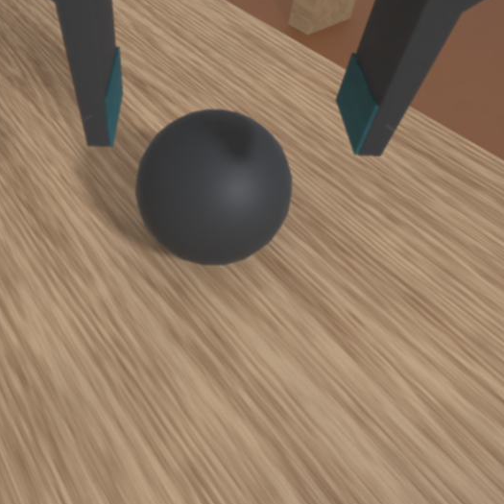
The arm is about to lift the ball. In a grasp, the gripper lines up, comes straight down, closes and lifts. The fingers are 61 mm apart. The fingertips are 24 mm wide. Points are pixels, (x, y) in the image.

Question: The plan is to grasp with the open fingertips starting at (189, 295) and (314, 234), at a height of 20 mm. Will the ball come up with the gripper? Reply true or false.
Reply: false
